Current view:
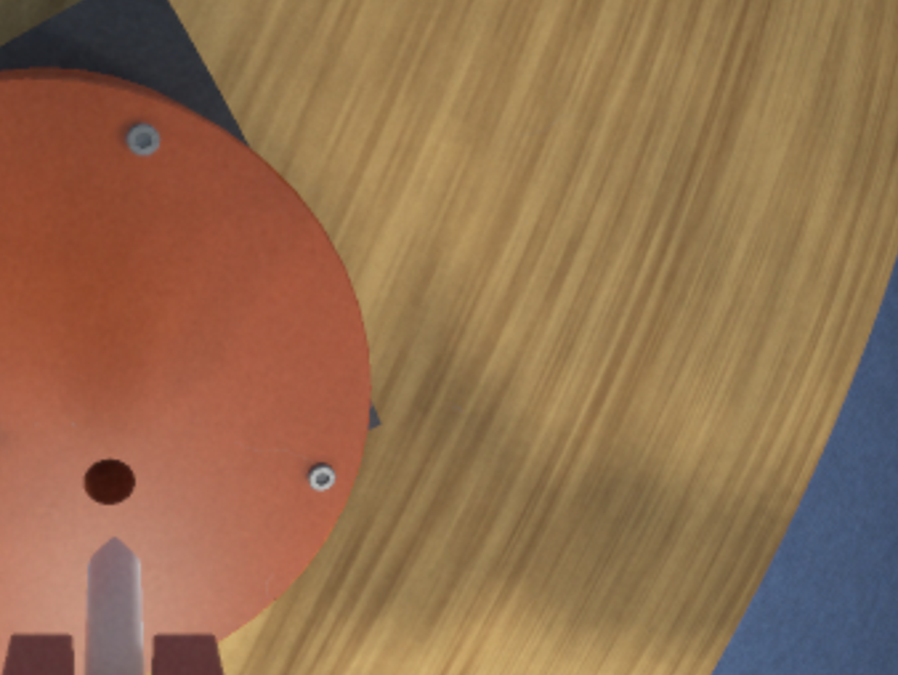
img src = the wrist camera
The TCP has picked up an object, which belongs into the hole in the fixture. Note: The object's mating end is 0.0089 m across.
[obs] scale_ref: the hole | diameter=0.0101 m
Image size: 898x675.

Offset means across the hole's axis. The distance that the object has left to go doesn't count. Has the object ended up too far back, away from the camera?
Yes

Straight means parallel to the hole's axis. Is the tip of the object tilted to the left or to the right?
The tip is tilted to the right.
